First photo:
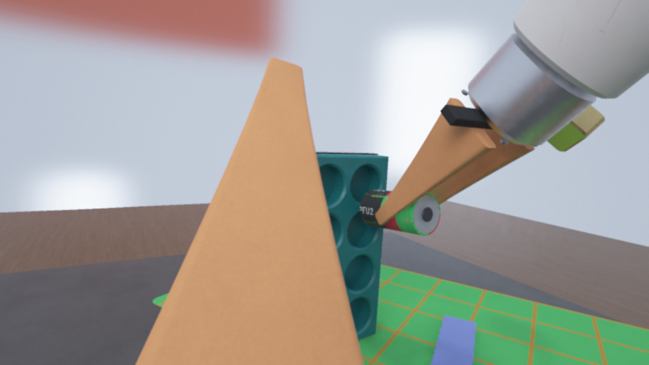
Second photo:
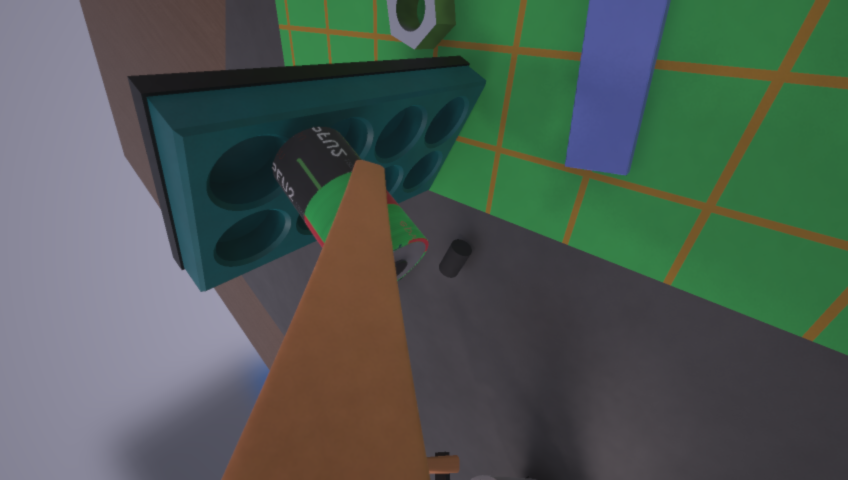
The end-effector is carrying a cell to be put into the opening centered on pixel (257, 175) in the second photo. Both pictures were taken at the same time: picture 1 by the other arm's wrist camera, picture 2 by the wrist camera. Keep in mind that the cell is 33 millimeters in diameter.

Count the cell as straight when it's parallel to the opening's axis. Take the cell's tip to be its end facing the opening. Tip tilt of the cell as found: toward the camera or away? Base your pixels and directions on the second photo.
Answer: As found, the tip is tilted 4° away from the camera.
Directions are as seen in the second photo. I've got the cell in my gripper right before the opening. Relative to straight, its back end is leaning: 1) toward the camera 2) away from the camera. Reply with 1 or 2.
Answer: 1
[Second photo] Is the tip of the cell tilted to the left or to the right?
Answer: The tip is tilted to the right.
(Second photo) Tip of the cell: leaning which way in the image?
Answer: Right
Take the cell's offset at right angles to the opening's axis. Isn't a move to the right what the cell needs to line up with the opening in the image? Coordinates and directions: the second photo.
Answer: No
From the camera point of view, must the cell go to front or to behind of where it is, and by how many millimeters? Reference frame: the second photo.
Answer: To front, 6.4 mm
